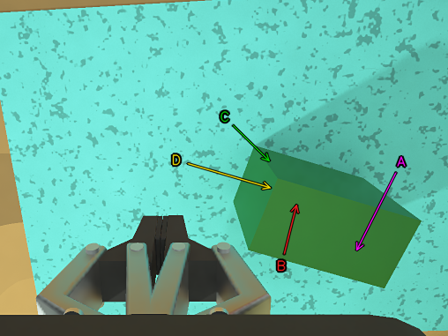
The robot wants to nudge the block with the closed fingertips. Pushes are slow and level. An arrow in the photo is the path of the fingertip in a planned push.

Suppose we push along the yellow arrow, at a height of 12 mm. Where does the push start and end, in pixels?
From (187, 163) to (270, 187)

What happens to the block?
It slides along with almost no turn.
